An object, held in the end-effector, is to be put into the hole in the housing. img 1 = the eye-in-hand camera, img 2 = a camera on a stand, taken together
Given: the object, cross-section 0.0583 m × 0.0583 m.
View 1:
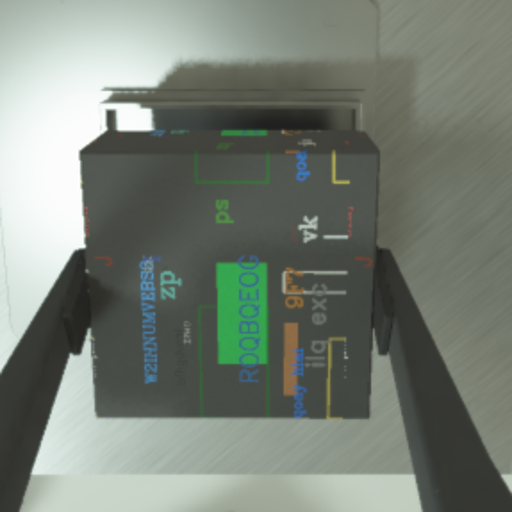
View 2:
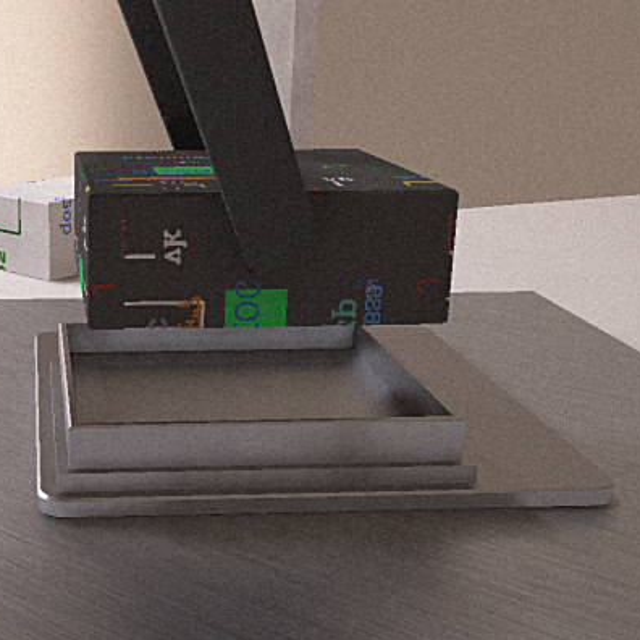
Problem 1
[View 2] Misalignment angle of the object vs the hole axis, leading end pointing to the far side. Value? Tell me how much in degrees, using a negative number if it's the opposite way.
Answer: 0

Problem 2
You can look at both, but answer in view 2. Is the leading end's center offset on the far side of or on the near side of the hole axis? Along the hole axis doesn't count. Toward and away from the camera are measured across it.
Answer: near side

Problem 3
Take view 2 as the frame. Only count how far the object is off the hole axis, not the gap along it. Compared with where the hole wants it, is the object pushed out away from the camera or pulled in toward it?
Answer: Pulled in
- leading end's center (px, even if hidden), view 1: (236, 251)
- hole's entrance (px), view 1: (231, 228)
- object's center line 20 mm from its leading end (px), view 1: (231, 288)
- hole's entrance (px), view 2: (235, 363)
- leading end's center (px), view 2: (238, 287)
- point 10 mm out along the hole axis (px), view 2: (237, 313)
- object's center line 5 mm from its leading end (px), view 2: (239, 260)
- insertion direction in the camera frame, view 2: [0.00, 0.95, 0.30]
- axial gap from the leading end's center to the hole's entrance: 1.54 cm
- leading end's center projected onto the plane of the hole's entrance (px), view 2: (235, 366)
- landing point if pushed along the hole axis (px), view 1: (238, 229)
